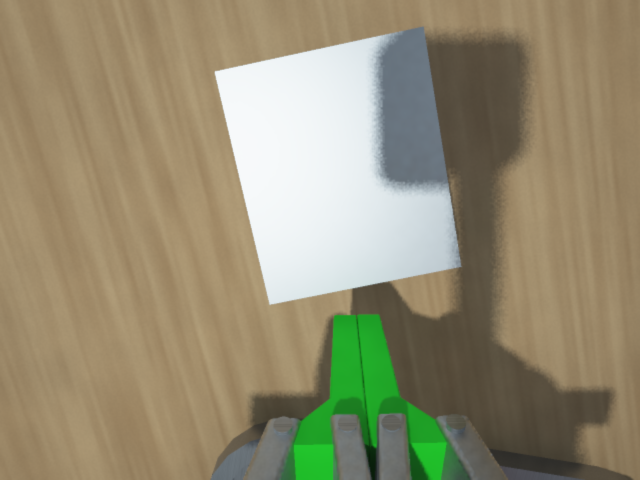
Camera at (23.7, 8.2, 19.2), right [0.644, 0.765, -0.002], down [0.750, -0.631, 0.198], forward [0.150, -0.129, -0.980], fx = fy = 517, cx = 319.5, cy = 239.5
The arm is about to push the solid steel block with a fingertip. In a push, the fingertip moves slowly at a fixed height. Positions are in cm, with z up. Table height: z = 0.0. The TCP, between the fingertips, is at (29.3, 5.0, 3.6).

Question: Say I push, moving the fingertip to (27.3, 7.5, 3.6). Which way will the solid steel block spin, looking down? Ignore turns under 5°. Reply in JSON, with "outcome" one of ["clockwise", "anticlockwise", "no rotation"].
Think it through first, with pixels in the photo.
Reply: The push goes from (356, 339) to (379, 243).
In the photo, it goes mostly up.
The center of mass is at (340, 168).
The push's line passes right of the center of mass.
Pushing up, right of the center of mass, turns it counterclockwise.
Answer: {"outcome": "anticlockwise"}
